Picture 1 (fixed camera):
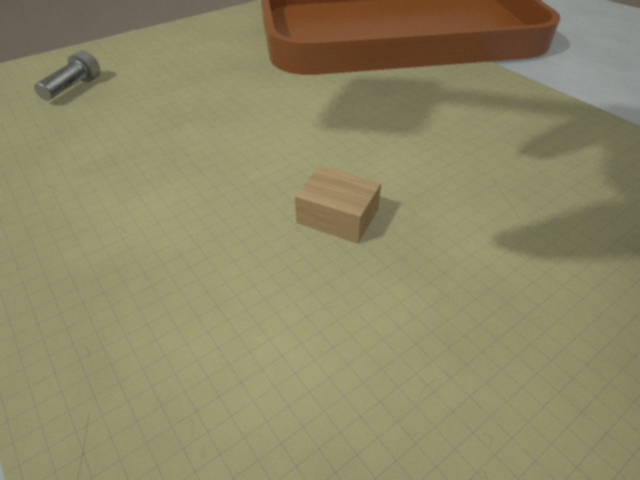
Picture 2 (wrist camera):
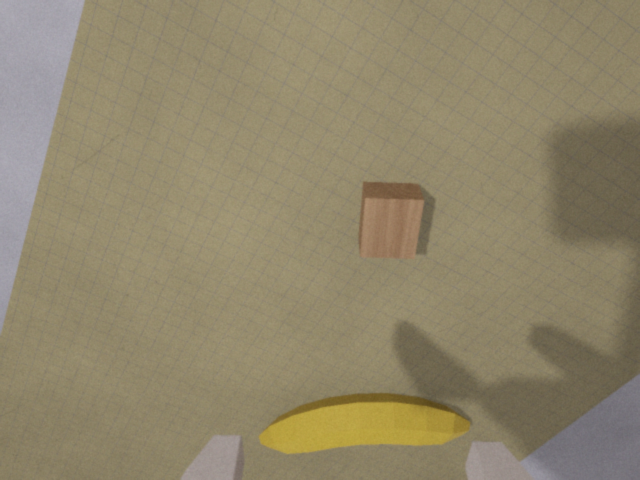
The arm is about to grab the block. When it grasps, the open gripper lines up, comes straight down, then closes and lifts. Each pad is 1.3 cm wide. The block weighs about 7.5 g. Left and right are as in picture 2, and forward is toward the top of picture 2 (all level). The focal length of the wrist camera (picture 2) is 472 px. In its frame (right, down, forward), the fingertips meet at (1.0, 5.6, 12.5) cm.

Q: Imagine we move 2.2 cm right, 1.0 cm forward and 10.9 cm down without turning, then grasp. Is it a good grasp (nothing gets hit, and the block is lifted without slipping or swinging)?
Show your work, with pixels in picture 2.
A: Open fingertips: (328, 214) and (462, 217)
Their height above the table: 1.1 cm
Way in: clear.
The fingers overlap it by 0.5 cm from their tips.
Width at the pads: 2.4 cm
Once gripped, the pads press on it head-on.
Weight: about 7.5 g
Center of mass: (388, 220), 0.4 cm horizontally from the middle of where it's gripped
The pads can hold that.
Answer: Yes

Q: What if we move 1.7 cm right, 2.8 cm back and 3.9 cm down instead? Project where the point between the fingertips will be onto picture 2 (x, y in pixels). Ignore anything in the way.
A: (393, 399)

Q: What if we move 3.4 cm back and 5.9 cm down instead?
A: (345, 368)

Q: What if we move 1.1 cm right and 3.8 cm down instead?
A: (382, 345)

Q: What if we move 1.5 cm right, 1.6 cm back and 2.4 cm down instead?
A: (397, 413)

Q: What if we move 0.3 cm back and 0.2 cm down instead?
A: (356, 451)

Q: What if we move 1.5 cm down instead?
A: (353, 402)

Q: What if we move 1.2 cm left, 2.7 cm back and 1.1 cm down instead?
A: (312, 469)

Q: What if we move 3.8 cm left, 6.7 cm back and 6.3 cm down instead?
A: (259, 412)
